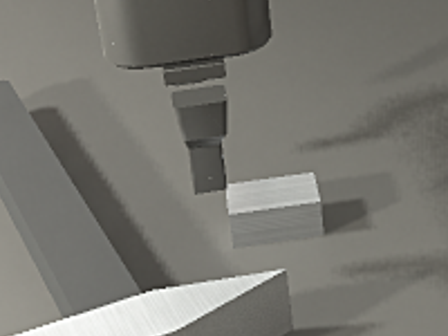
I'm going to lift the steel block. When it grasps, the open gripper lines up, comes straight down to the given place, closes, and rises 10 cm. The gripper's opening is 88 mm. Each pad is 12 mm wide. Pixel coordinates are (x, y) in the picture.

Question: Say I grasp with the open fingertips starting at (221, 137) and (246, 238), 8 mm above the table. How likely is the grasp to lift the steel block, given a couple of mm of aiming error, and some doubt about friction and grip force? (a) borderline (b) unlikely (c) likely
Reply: a
